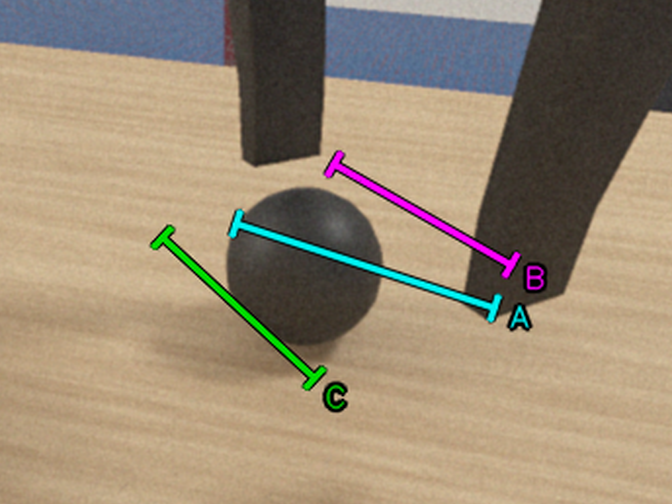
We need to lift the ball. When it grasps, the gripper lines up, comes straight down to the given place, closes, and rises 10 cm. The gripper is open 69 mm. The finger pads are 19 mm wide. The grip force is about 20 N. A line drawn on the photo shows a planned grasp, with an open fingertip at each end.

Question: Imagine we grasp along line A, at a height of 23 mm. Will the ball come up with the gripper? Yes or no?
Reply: Yes
